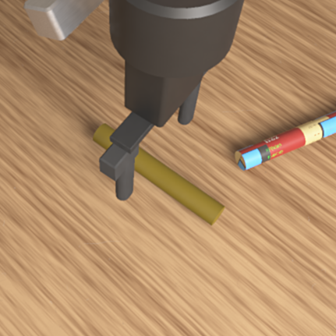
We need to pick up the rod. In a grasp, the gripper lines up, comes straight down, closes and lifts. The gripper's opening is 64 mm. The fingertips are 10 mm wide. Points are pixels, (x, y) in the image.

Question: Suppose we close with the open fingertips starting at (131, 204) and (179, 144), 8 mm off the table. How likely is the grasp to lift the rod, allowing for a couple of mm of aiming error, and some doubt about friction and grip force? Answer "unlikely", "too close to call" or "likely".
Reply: likely
